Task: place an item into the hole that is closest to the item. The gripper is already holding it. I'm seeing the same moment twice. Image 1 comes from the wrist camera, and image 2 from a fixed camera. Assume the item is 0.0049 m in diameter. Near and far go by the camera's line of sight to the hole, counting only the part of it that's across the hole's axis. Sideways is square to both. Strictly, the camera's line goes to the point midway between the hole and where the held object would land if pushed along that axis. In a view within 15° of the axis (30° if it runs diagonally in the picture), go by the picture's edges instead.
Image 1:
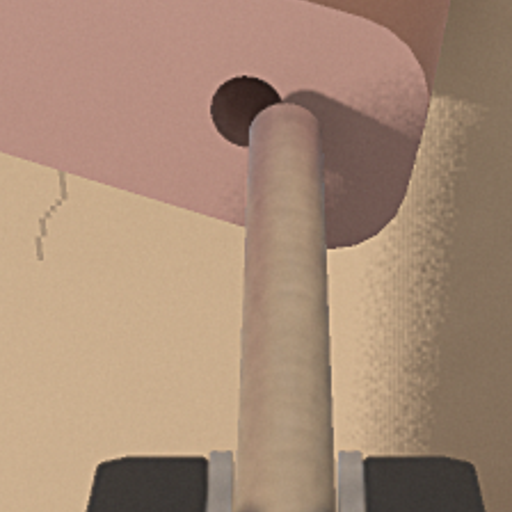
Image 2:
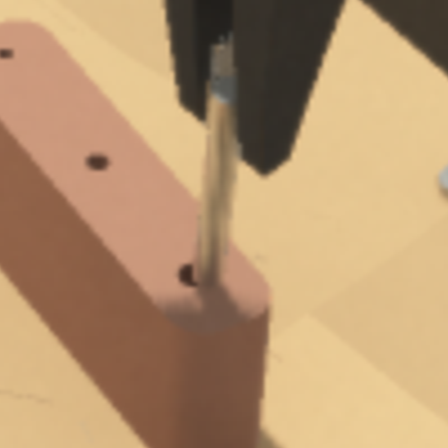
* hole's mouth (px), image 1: [247, 111]
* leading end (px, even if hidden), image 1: [285, 131]
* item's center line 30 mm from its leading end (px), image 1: [285, 459]
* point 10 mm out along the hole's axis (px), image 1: [218, 175]
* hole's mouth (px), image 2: [194, 275]
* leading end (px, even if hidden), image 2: [208, 275]
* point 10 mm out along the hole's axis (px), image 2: [197, 226]
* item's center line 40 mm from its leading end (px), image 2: [226, 118]
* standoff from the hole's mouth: 2 mm
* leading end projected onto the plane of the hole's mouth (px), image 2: [207, 286]
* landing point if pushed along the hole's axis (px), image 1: [290, 118]
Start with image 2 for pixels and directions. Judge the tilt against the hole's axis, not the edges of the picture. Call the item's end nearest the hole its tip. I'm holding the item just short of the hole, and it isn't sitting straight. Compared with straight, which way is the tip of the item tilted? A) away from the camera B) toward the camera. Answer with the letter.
A
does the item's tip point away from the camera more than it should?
yes
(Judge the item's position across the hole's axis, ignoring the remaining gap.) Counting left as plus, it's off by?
-2 mm
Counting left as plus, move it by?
2 mm
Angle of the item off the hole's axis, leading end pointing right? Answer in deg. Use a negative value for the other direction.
-1
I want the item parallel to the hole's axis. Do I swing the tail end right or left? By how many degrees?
left, 1°
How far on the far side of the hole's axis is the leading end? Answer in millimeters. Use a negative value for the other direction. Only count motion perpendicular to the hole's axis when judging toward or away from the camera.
-2
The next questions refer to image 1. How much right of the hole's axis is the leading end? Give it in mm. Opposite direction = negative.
3
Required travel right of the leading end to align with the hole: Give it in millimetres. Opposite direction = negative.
-3
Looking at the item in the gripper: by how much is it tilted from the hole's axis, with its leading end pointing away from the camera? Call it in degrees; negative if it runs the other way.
-4
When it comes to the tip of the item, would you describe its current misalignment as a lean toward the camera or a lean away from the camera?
Toward
